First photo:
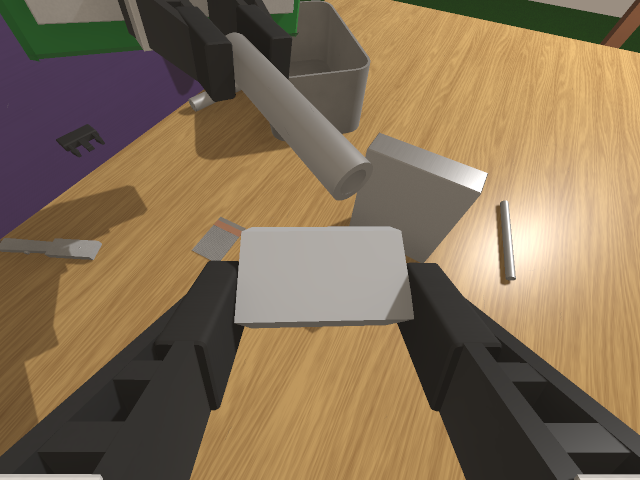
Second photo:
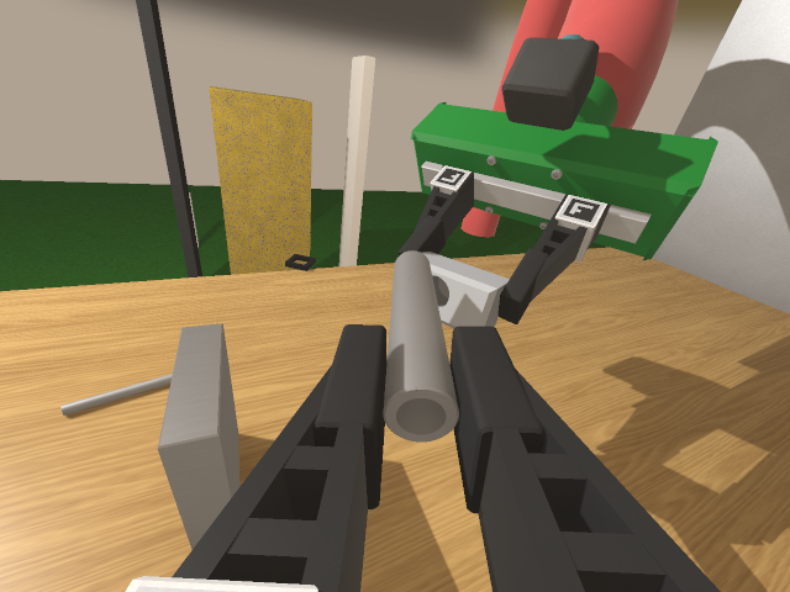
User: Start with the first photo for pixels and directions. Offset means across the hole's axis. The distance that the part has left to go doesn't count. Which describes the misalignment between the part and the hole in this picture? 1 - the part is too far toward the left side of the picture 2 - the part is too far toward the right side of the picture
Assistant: 2
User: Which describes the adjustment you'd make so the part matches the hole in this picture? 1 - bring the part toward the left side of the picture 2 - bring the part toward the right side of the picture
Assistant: 1
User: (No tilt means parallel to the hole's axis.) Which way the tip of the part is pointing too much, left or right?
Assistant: It points too much to the right.
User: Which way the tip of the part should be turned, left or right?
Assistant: It should be turned to the left.
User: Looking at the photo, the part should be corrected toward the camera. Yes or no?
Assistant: No
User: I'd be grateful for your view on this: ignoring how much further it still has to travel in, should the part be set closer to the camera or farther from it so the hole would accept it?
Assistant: farther
